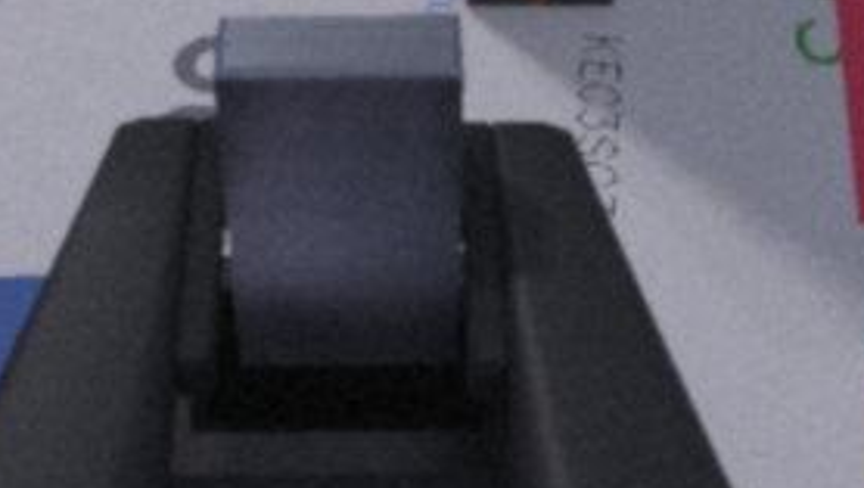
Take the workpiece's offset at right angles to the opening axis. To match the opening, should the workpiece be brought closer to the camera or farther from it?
Closer
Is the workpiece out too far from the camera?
Yes
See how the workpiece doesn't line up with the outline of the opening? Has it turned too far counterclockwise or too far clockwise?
clockwise
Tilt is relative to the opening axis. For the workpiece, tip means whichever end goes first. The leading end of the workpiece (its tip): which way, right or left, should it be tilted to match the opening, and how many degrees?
Left, 2°
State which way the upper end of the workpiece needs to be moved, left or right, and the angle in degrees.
Right, 2 degrees
